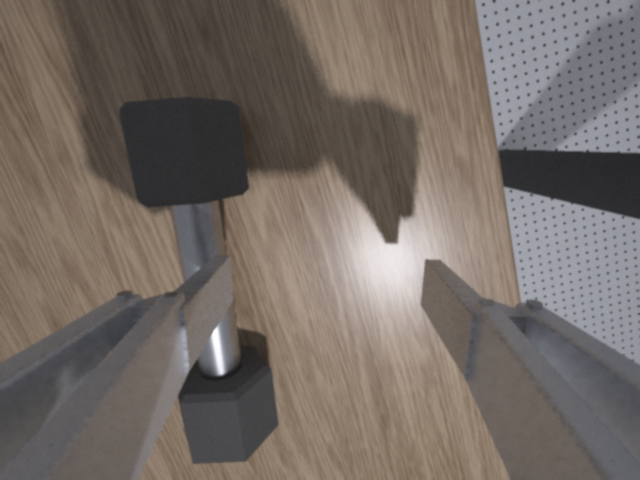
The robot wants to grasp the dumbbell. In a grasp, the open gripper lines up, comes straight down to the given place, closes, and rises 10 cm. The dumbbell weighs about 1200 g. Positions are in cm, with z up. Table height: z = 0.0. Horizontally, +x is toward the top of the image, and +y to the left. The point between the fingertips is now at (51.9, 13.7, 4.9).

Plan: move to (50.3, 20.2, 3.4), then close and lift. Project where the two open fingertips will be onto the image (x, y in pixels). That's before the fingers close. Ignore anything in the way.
(120, 293) and (290, 297)

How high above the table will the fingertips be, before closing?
3.4 cm

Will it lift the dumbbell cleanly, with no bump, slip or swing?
No
